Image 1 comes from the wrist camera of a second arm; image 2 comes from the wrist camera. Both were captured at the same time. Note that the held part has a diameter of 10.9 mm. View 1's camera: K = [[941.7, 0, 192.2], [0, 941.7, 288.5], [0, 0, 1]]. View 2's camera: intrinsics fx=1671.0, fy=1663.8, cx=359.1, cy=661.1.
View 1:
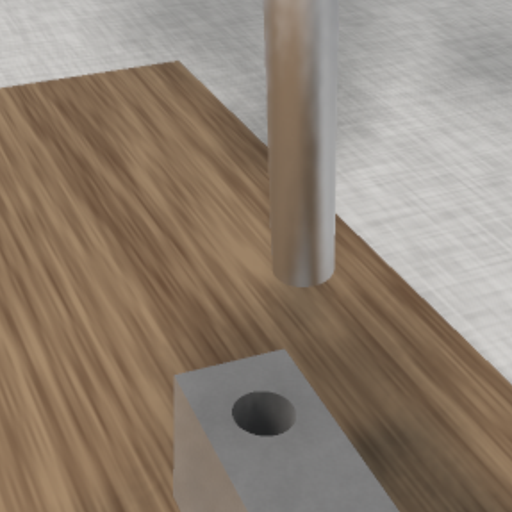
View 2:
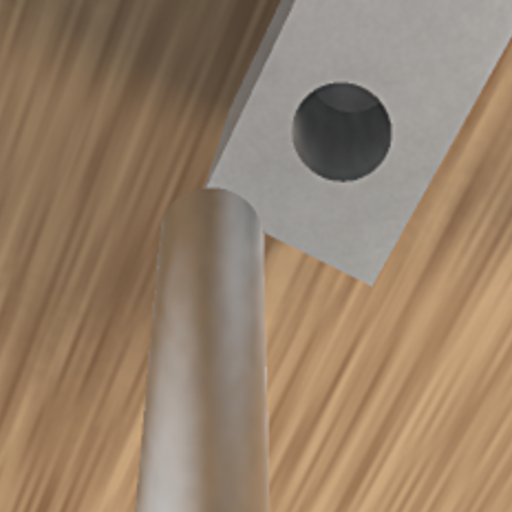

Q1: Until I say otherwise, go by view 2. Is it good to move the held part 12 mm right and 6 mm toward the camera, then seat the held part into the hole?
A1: Not yet. Tilt the held part's back end 5.8° left, pivoting on its tip. Then make that move, and guide it straight in.
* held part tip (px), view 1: [303, 267]
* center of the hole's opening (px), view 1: [264, 413]
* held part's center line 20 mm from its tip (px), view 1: [302, 170]
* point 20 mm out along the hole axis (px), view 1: [271, 327]
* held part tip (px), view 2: [211, 236]
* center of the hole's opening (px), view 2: [341, 132]
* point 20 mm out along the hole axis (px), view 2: [332, 194]
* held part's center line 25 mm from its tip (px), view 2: [208, 347]
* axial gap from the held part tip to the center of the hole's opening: 24 mm
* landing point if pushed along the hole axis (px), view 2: [234, 158]
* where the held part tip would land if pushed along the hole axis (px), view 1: [292, 371]
